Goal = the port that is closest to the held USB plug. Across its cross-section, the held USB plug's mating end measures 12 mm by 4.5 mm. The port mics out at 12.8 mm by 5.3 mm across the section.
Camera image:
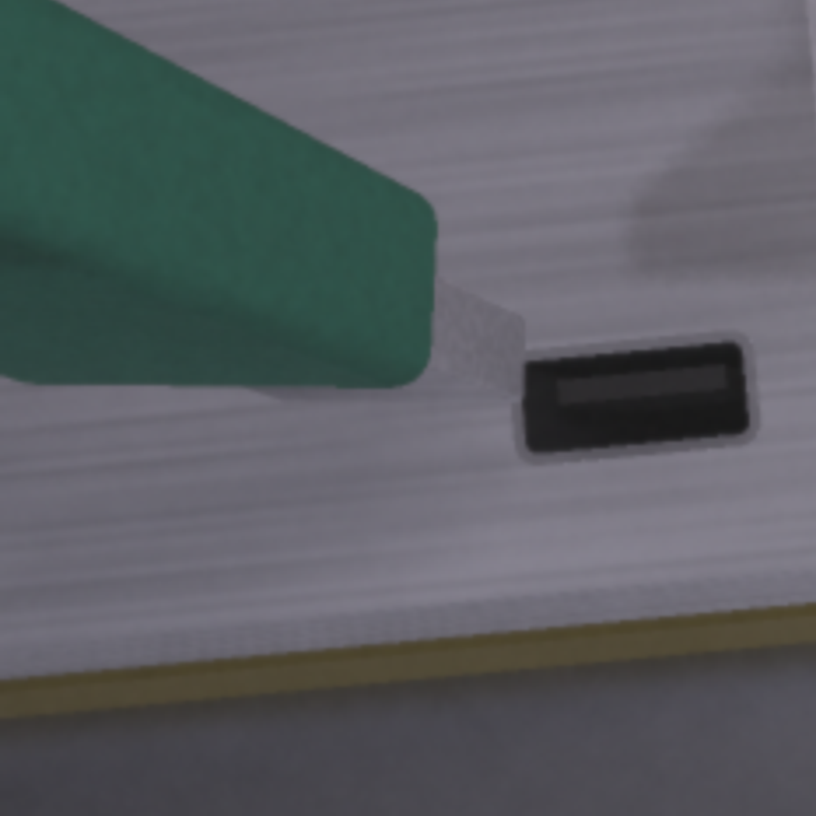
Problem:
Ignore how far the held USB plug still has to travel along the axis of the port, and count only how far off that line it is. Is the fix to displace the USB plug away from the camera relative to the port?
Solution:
No
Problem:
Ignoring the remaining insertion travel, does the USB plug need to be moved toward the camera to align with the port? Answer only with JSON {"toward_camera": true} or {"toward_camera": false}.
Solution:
{"toward_camera": true}
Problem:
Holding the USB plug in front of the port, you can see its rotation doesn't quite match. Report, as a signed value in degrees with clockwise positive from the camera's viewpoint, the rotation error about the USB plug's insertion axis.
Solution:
+5 degrees
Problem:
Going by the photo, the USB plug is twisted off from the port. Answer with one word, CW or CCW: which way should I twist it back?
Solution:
CCW
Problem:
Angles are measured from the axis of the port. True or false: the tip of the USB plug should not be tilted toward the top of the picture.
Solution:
False
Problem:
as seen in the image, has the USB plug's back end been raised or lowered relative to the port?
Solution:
it's been raised.
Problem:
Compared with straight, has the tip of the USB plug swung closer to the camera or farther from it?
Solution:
farther
